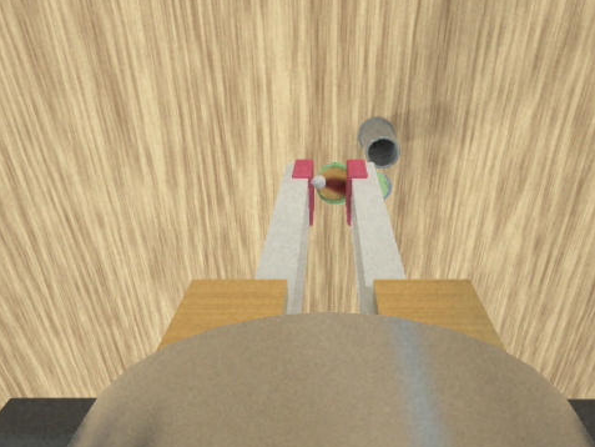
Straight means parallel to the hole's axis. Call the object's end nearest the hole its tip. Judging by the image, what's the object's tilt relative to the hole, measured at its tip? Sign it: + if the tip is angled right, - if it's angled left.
11°
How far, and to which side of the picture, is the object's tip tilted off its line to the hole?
11° to the right
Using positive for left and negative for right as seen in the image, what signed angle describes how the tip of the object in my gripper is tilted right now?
-11°
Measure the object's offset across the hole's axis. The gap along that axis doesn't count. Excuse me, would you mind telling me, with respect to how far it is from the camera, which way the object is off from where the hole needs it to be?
Too far from the camera
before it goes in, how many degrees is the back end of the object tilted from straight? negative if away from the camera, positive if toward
+33°
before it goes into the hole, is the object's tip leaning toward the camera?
no
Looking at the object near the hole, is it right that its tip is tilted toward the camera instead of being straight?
No
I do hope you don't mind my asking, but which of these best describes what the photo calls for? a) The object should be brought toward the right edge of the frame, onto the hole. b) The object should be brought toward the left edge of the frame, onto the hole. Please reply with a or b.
a
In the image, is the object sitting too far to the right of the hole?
No
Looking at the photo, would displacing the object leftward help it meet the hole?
No
